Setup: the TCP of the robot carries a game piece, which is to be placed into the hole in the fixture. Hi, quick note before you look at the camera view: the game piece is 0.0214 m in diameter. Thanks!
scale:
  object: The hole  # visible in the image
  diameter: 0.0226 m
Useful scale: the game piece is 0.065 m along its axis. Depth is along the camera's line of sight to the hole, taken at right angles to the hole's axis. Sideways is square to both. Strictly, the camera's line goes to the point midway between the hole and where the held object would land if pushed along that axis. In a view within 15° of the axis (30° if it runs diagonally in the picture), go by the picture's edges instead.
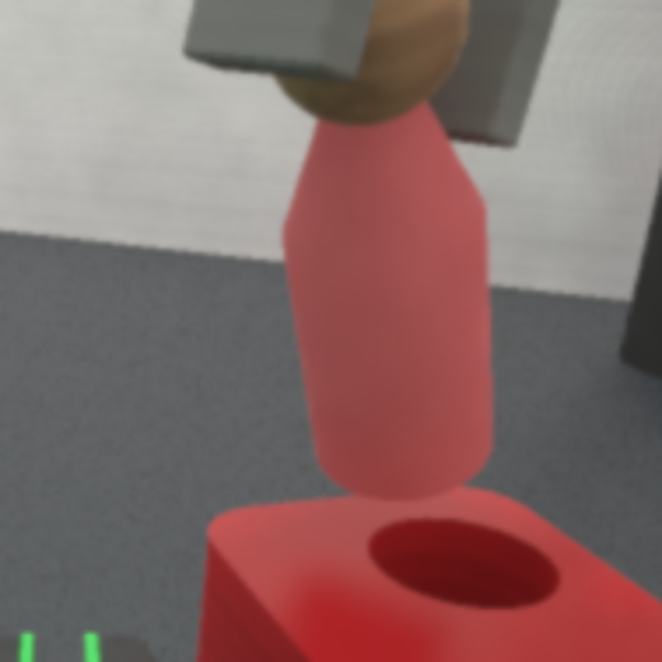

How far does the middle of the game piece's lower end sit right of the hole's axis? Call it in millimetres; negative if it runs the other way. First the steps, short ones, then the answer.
Leading end at [402, 443], hole at [461, 560]
Gap along the axis ≈ 11.5 mm
Pushed straight in, it lands at [388, 524]
Its miss has a component of 78.1 px left
Scale that way ≈ 8.34 px/mm
Offset = 78.1 / 8.34 = 9.4 mm
Final answer: -9.4

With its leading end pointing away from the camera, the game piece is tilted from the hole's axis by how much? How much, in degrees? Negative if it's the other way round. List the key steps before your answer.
If it were straight, the game piece would be seen about 68° from end-on
It's seen about 47° from end-on
Its upper end leans 68 - 47 = 21° closer to the camera, so its leading end points farther from the camera
Final answer: +21

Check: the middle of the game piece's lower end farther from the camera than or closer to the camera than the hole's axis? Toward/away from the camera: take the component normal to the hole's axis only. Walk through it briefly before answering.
Leading end at [402, 443], hole at [461, 560]
Gap along the axis ≈ 11.5 mm
Pushed straight in, it lands at [388, 524]
Its miss has a component of 22.0 px farther from the camera
Scale that way ≈ 3.56 px/mm
Offset = 22.0 / 3.56 = 6.2 mm
Final answer: Farther

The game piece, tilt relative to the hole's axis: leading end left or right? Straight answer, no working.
Right
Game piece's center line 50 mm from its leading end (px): [367, 72]
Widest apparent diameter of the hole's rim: 196 px
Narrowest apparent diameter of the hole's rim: 84 px
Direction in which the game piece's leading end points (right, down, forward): [0.26, 0.73, 0.63]
